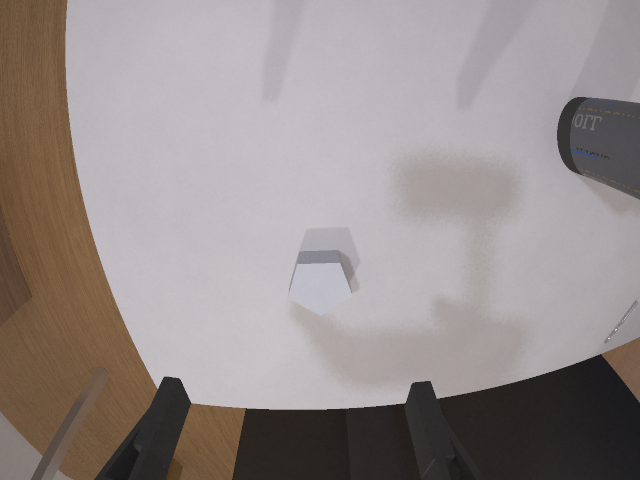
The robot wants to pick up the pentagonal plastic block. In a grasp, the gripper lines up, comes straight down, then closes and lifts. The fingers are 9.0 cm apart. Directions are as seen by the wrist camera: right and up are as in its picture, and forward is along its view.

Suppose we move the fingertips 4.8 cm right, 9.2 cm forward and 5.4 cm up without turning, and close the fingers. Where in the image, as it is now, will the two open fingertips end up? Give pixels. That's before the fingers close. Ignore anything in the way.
[309, 252] and [440, 251]

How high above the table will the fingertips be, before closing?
0.7 cm

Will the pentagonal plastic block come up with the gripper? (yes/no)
no
